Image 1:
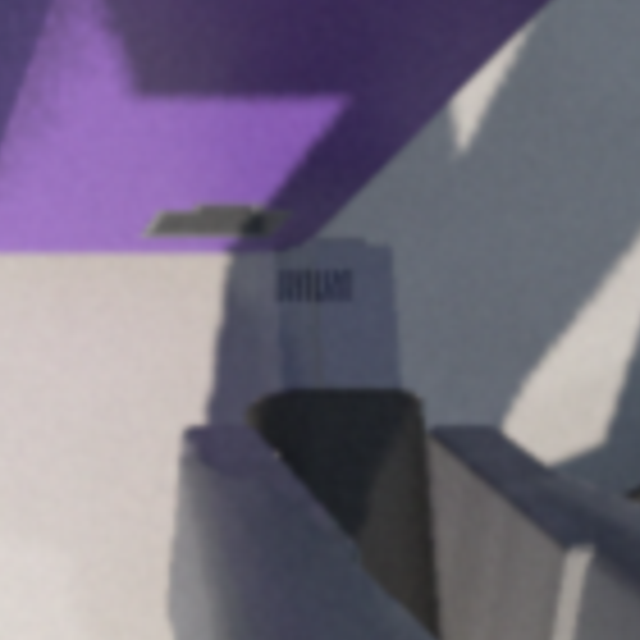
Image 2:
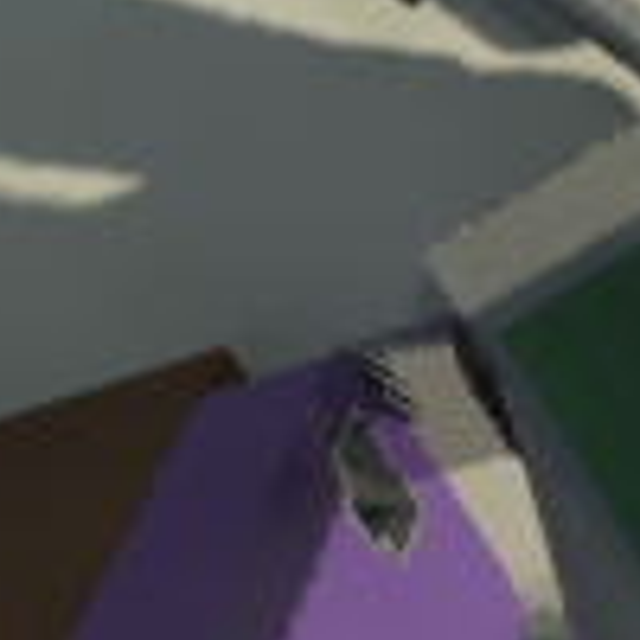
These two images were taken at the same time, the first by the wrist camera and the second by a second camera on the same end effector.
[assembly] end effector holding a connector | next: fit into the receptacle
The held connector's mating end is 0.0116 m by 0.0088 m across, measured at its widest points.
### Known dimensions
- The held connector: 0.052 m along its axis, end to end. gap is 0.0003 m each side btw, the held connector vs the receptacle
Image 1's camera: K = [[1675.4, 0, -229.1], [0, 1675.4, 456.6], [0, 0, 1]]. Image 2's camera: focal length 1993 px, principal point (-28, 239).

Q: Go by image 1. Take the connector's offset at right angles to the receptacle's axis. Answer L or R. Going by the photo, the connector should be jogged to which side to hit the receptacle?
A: L
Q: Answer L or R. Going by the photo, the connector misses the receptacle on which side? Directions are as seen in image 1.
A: R
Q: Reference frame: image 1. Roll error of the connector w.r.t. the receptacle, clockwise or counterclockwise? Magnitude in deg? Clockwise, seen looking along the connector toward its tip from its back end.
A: 0°
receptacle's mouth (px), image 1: (215, 224)
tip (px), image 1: (322, 255)
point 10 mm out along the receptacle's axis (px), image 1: (219, 318)
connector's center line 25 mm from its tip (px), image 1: (337, 500)
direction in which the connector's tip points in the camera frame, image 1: [0.00, -0.98, 0.19]
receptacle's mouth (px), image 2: (378, 485)
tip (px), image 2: (355, 418)
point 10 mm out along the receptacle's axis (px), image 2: (471, 461)
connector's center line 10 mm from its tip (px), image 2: (451, 391)
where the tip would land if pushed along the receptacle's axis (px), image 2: (316, 430)
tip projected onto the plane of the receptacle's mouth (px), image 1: (319, 213)
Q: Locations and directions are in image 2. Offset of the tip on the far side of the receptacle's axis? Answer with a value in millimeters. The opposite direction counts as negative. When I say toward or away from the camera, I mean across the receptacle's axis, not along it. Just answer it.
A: -7.9
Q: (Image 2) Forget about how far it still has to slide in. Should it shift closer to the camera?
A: No
